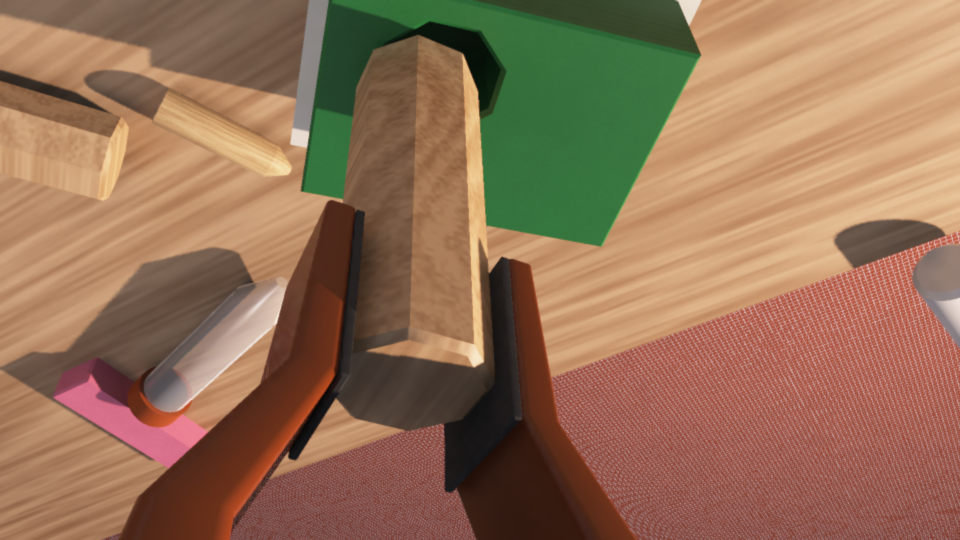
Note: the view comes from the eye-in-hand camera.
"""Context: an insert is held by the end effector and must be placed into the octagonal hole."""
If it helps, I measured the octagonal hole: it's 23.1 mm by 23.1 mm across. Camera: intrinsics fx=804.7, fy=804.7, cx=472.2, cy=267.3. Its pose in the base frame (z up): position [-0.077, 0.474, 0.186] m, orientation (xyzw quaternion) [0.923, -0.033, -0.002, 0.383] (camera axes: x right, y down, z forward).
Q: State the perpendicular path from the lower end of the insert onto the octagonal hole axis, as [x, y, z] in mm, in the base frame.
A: [4.6, 0.2, 0.0]

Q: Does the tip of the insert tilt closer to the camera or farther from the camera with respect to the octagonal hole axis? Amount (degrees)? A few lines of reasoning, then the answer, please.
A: If it were straight, the insert would be seen about 32° from end-on
It's seen about 34° from end-on
Its tail end leans 34 - 32 = 2° farther from the camera, so its tip points closer to the camera
So: 2° closer

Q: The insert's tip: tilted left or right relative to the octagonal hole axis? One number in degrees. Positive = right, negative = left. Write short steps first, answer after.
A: Tip at [417, 85]
50 mm back along its center line: [412, 264]
If it were straight, that would be at [408, 258]
The difference has a component of 3.5 px right
At about 6.32 px/mm, that's 3.5 / 6.32 = 0.6 mm
Its tail end leans asin(0.6 / 50) = 1° that way, so its tip points left
So: -1

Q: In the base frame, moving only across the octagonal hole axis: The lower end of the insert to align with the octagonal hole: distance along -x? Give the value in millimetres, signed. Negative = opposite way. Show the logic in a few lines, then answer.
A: Move right ≈ 4.5 mm, along [0.99, -0.13, 0.00]
Move farther from the camera ≈ -0.8 mm, along [-0.13, -0.99, 0.00]
x: 4.5 × 0.99 + -0.8 × -0.13 = 4.6 mm
So: -4.6

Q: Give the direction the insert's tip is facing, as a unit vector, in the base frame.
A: [-0.01, 0.03, -1.00]

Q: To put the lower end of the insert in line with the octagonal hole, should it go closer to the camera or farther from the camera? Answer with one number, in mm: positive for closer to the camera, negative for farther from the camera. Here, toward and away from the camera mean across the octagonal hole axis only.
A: 0.8

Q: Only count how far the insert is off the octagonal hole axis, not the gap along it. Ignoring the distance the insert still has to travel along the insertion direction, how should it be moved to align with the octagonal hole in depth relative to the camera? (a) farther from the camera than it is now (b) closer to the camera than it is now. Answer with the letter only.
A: b
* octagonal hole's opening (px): [440, 79]
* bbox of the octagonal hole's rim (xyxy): [380, 25, 499, 128]
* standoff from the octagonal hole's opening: 1.3 mm
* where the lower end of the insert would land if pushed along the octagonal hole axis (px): [417, 82]
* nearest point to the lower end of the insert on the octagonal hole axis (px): [440, 83]
